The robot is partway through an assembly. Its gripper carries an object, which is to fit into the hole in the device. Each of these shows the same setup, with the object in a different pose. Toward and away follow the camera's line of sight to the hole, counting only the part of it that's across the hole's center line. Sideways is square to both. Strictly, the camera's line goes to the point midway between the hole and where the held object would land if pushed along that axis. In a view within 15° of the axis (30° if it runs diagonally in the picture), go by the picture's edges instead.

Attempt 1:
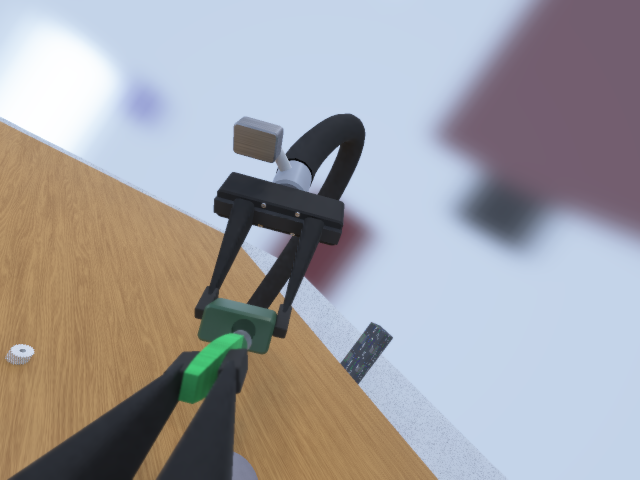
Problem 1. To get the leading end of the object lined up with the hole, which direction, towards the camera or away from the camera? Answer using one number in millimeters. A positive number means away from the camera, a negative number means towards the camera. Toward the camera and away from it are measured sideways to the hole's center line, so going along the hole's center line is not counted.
-2.2
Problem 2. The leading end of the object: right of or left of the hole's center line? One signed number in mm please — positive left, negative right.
-1.7
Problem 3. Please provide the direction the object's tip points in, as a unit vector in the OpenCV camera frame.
[0.07, 0.04, 1.00]

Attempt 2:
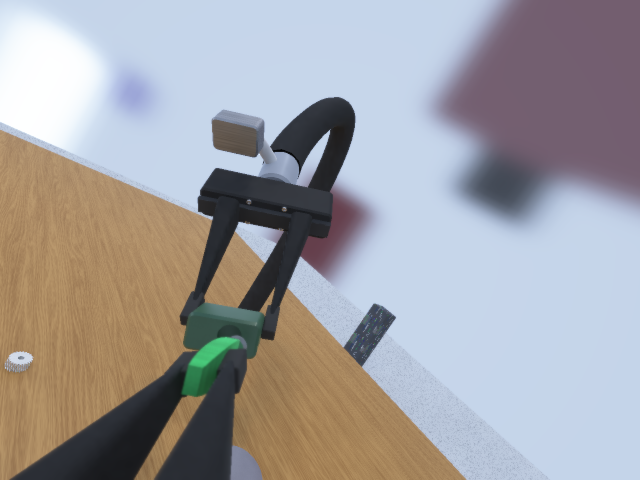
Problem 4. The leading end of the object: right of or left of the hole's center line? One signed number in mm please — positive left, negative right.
-6.3
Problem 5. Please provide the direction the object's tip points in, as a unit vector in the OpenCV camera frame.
[0.00, 0.13, 0.99]

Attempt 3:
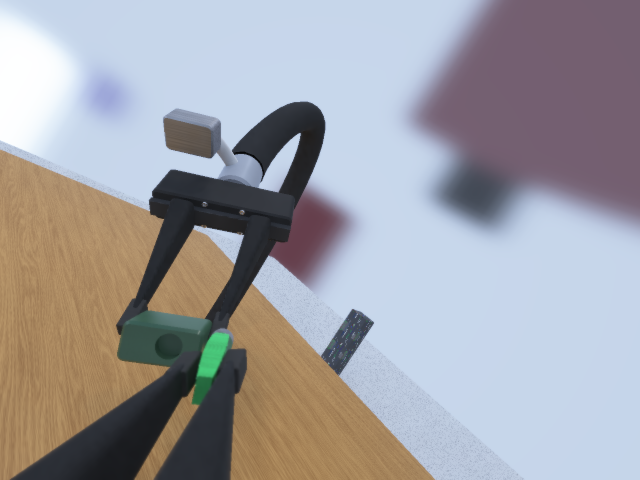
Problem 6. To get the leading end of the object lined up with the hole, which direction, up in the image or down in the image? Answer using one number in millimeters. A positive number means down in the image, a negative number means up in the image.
3.0
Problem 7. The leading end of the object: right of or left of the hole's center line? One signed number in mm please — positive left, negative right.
-29.5
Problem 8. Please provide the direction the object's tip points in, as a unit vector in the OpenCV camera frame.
[-0.19, 0.00, 0.98]

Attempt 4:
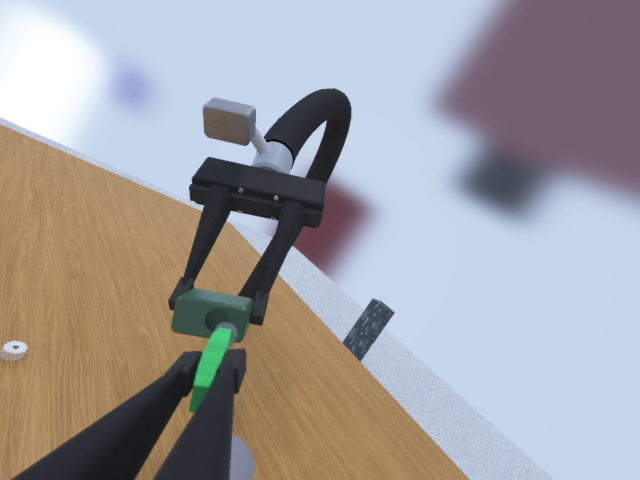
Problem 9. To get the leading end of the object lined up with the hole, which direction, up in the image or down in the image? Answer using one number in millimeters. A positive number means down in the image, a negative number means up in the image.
-3.7
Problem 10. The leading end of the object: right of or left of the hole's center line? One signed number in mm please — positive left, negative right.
-7.6
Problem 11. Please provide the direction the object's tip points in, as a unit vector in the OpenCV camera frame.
[-0.14, -0.11, 0.98]

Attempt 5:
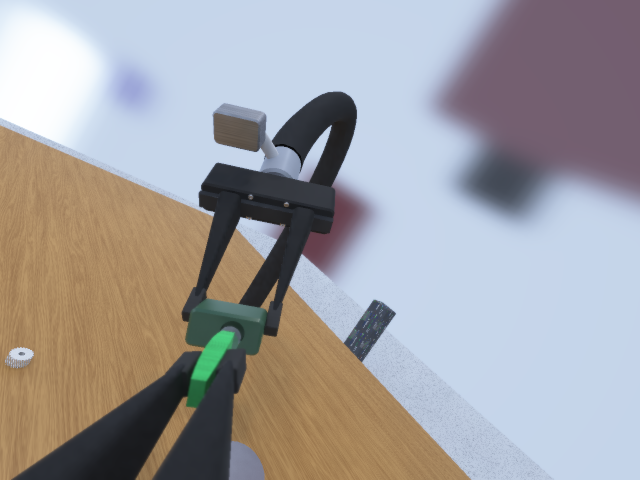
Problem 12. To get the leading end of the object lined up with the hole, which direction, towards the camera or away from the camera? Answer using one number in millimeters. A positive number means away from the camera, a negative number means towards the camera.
0.0
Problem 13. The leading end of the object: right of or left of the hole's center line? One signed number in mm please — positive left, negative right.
0.0
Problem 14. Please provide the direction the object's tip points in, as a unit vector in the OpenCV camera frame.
[-0.09, -0.03, 1.00]

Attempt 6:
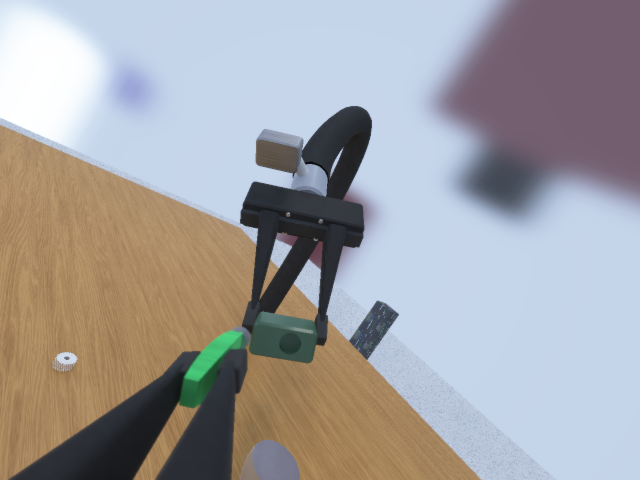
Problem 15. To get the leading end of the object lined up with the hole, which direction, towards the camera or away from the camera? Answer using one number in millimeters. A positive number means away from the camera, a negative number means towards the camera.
8.1
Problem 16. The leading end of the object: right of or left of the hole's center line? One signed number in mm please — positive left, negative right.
31.4
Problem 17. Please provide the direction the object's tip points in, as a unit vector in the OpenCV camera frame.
[0.05, -0.03, 1.00]

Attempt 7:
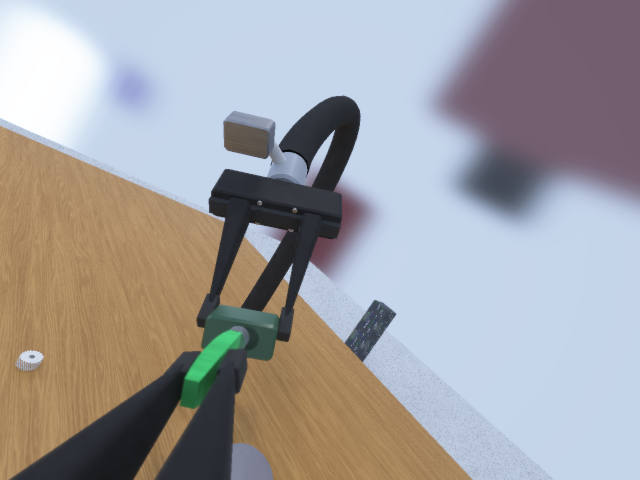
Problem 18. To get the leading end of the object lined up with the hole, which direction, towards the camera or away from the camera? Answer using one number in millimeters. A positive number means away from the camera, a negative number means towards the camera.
3.6
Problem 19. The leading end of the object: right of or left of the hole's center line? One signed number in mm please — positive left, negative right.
5.0
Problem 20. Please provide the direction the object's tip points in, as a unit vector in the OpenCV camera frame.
[0.04, -0.04, 1.00]

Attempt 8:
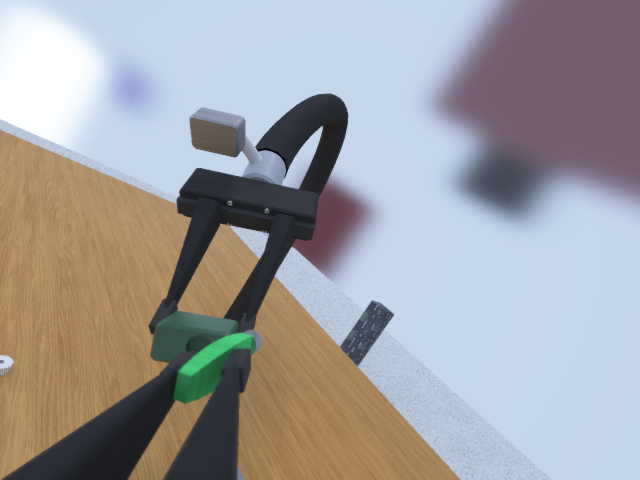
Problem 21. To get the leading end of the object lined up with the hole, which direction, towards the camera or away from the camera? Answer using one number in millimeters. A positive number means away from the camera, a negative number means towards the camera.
19.6
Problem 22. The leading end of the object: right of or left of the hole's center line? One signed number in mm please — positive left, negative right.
-24.3
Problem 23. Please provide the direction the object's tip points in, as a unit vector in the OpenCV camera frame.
[0.21, 0.03, 0.98]
